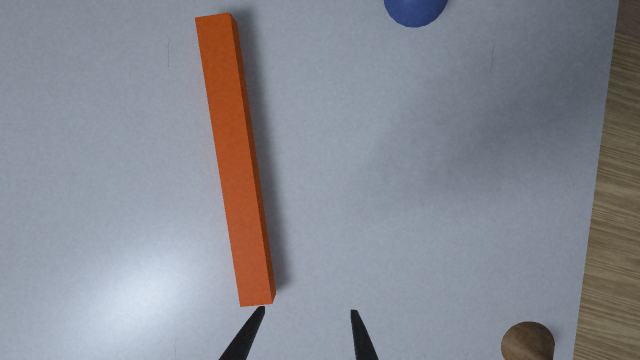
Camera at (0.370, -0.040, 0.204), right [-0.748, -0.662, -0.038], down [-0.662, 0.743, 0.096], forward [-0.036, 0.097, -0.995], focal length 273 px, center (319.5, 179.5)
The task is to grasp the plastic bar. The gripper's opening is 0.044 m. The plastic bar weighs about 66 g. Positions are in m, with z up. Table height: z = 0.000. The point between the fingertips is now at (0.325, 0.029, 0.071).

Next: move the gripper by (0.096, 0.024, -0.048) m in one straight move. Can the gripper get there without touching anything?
Yes

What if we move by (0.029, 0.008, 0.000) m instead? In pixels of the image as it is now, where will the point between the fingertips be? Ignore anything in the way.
(254, 284)
